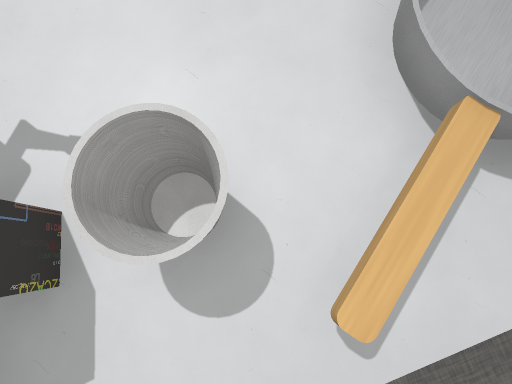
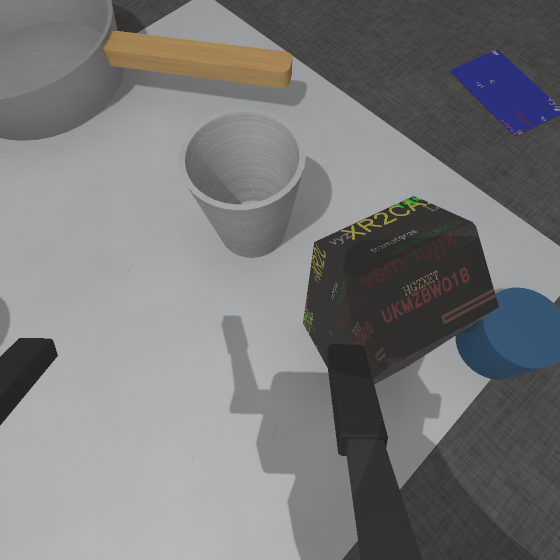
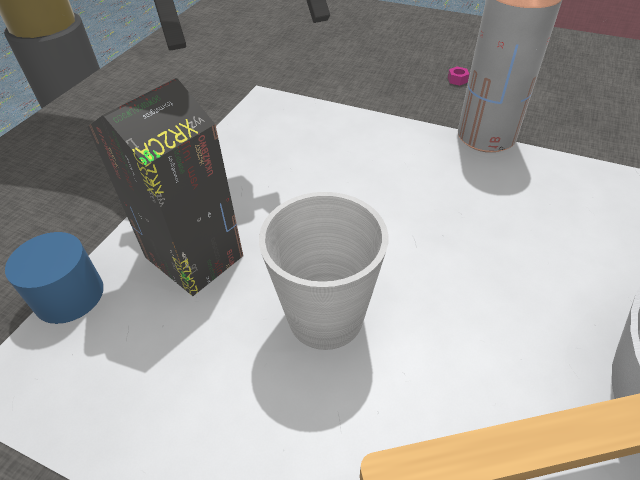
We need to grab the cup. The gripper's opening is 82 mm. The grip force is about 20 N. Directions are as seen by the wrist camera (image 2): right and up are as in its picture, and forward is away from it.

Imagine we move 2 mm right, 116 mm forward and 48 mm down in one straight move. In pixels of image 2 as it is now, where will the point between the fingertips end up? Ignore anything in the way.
(237, 397)

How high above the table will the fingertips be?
15 mm

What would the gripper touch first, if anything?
Nothing

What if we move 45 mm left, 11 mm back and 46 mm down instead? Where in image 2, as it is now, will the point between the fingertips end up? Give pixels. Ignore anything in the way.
(17, 526)

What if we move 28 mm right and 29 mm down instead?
(283, 445)

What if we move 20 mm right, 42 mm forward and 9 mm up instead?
(263, 309)

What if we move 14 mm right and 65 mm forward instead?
(253, 325)
